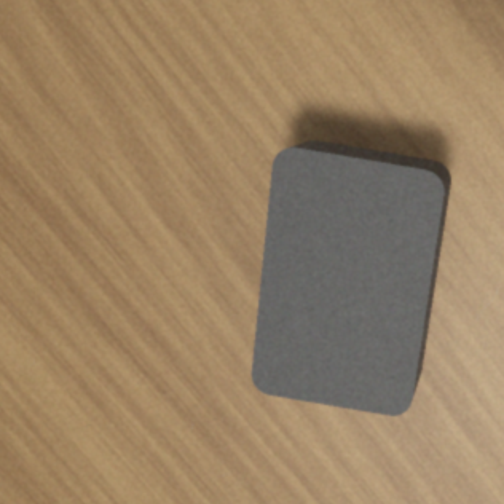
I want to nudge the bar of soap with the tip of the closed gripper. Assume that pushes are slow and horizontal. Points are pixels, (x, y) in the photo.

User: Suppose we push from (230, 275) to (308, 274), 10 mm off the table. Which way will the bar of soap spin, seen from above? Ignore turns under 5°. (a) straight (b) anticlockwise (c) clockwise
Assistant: a
